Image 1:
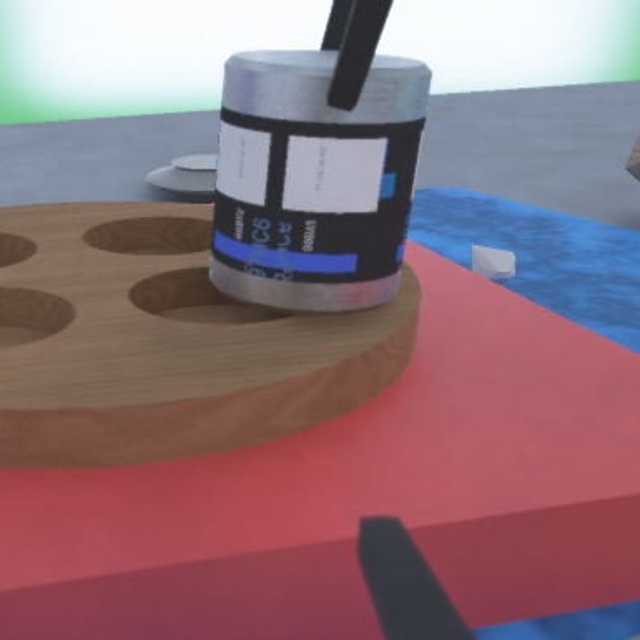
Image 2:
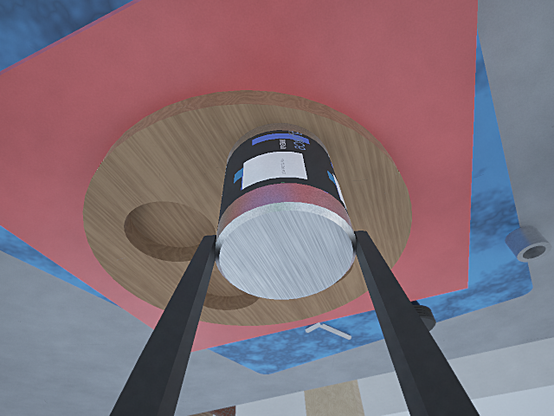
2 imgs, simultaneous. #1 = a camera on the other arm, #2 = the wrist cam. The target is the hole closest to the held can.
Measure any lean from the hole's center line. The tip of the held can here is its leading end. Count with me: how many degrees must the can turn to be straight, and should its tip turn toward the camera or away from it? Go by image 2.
3 degrees, toward the camera.
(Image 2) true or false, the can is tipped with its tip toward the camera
false
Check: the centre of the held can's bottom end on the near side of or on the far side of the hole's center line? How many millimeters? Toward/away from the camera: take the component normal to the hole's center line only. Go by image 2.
near side, 23.3 mm
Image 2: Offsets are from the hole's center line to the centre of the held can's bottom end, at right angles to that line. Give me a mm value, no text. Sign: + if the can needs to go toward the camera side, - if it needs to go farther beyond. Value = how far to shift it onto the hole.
-23.3
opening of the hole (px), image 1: (222, 293)
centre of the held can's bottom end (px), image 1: (301, 287)
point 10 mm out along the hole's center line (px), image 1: (223, 260)
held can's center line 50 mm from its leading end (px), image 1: (321, 110)
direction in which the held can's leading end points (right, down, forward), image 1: [-0.03, 0.89, 0.45]
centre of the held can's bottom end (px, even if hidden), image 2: (278, 169)
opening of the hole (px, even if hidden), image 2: (278, 199)
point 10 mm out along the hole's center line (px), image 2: (279, 210)
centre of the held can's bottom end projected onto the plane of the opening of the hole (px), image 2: (278, 166)
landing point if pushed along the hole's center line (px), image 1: (301, 294)
